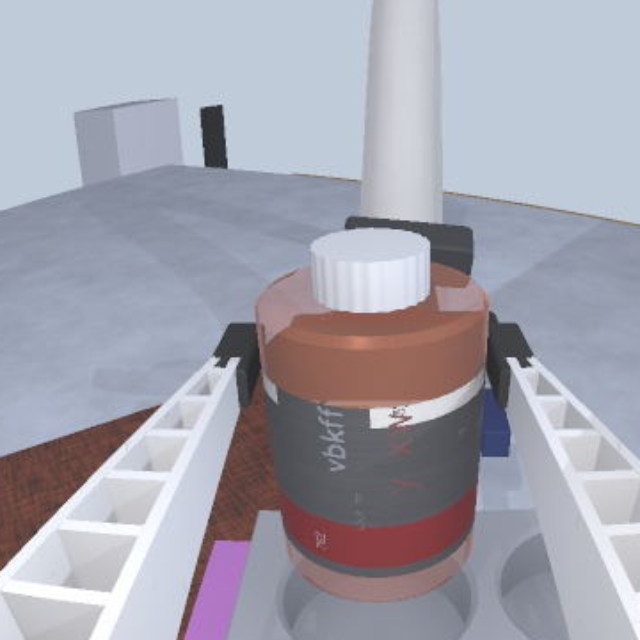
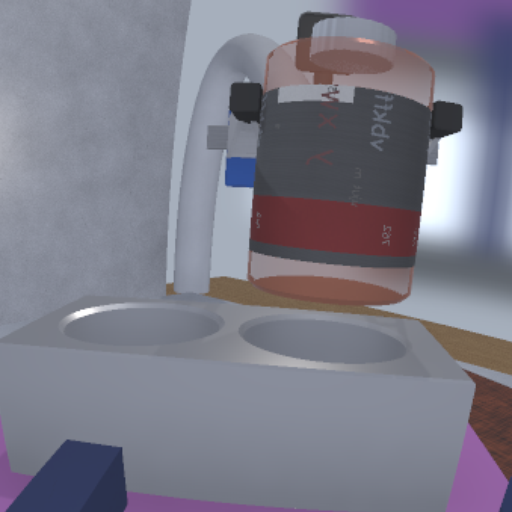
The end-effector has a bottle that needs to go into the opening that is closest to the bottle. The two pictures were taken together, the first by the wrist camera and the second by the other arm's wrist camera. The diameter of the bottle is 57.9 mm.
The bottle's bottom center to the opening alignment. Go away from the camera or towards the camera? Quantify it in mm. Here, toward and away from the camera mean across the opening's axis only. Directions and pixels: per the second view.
Away, 5.7 mm
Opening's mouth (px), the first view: (376, 590)
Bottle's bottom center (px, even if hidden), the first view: (379, 537)
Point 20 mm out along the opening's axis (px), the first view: (375, 546)
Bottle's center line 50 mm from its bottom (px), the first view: (374, 400)
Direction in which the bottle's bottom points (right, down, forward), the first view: [0.03, 0.89, 0.45]
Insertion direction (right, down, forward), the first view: [0.03, 0.89, 0.45]
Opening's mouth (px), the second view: (325, 334)
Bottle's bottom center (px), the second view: (328, 288)
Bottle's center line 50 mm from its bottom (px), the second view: (342, 147)
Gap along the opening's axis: 18.5 mm
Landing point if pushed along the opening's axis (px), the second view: (323, 338)
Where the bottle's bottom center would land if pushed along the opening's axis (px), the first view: (380, 577)
